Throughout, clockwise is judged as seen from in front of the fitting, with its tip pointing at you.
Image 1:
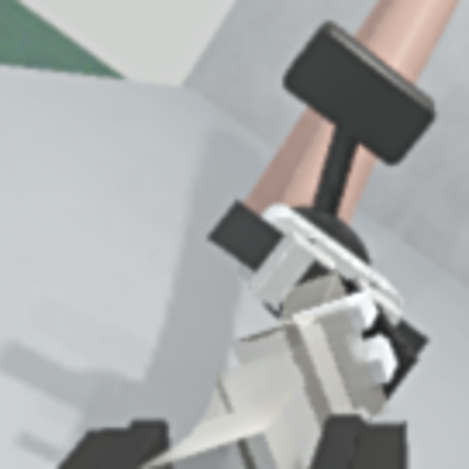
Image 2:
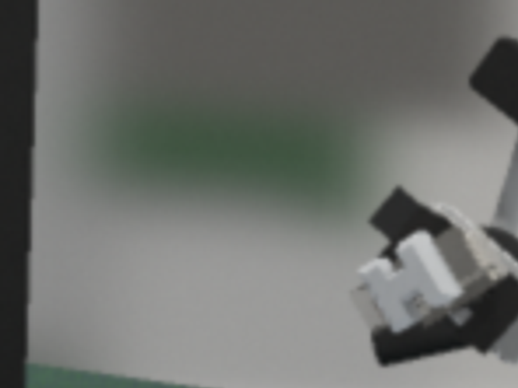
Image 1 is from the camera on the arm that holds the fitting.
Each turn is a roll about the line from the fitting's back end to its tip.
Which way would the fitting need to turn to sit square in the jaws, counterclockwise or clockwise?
counterclockwise

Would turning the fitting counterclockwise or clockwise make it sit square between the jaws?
counterclockwise
